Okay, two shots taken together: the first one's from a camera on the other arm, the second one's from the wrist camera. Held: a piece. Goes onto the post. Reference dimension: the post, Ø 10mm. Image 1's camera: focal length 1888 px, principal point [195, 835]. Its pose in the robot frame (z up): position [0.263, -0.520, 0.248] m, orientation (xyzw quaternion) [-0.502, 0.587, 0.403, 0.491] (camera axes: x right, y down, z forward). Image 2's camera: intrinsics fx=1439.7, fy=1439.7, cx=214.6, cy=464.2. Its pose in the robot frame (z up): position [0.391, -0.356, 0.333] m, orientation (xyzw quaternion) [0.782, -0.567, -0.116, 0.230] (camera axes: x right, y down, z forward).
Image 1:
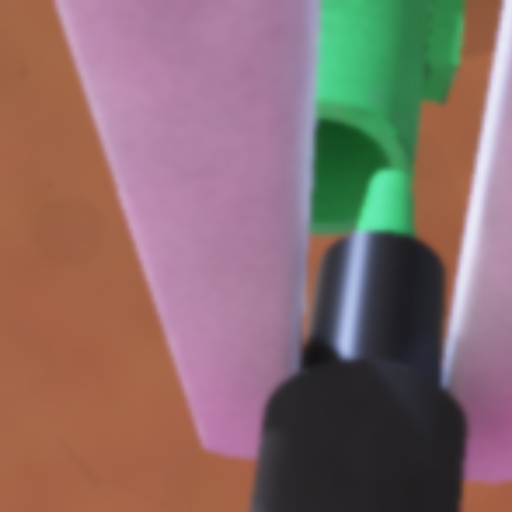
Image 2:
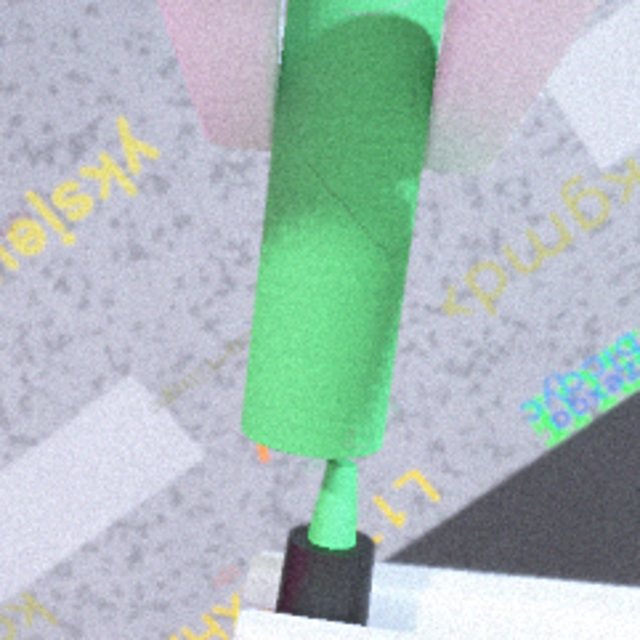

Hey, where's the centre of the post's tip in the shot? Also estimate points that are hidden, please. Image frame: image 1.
[392, 185]
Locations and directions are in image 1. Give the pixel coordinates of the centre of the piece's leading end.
[321, 172]
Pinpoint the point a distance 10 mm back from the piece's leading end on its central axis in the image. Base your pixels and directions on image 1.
[334, 73]
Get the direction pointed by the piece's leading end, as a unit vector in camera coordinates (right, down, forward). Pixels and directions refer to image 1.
[-0.13, 0.90, -0.41]
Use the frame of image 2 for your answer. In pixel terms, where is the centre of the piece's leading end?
[311, 437]
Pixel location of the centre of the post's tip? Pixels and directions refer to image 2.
[342, 462]
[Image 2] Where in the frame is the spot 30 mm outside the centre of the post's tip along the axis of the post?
[382, 159]
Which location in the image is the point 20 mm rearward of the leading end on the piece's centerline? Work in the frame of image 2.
[337, 229]
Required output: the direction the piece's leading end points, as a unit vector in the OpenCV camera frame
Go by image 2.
[-0.10, 0.95, 0.31]
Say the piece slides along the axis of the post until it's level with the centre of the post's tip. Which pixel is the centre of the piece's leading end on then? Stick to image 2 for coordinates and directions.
[306, 475]
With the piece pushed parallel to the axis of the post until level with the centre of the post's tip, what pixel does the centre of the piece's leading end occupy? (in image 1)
[315, 212]
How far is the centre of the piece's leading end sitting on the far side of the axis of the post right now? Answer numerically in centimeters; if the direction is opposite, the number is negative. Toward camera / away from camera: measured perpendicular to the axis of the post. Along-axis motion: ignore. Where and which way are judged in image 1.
0.3
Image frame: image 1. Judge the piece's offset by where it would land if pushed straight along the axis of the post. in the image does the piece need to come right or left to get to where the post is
right
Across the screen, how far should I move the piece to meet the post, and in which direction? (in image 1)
5 mm to the right
